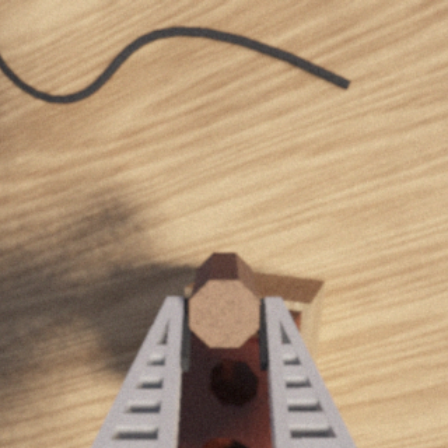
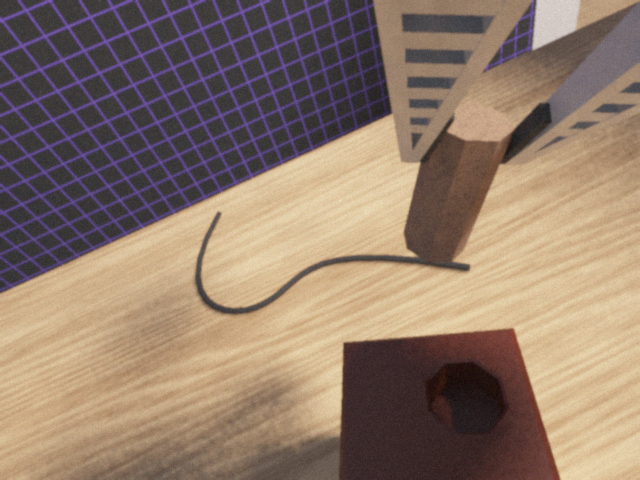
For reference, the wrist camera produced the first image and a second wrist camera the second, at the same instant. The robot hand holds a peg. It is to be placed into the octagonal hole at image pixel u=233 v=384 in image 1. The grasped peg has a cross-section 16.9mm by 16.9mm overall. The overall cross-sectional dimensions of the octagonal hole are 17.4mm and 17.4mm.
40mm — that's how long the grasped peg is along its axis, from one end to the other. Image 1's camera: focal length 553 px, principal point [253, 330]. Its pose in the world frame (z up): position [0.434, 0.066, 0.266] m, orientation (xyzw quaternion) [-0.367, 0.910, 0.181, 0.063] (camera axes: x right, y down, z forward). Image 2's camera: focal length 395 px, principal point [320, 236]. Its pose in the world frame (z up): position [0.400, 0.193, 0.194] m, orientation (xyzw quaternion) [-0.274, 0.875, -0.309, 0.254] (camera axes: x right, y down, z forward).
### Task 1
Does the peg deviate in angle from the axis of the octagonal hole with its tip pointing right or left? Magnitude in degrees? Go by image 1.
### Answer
17.1 degrees left
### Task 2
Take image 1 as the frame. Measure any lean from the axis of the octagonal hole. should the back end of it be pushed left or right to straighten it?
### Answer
left
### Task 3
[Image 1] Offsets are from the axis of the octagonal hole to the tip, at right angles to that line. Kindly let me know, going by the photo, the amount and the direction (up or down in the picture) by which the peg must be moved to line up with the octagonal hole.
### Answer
Down, 40.6 mm
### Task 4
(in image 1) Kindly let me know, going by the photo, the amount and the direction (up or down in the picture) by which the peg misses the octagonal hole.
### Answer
Up, 40.6 mm
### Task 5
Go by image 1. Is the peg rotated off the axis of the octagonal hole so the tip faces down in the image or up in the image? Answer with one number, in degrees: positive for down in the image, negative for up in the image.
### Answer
-0.8
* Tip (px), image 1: [224, 279]
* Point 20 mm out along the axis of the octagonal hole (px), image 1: [215, 407]
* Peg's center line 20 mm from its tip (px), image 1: [224, 294]
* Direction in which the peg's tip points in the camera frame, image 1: [-0.05, -0.31, 0.95]
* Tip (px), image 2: [433, 240]
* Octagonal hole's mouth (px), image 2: [464, 394]
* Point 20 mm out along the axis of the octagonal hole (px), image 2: [462, 356]
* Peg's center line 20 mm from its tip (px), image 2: [450, 188]
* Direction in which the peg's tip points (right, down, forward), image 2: [-0.02, 0.70, 0.72]
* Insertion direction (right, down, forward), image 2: [0.27, 0.68, 0.68]
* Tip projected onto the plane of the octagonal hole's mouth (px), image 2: [436, 268]
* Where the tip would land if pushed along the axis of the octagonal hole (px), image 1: [236, 271]
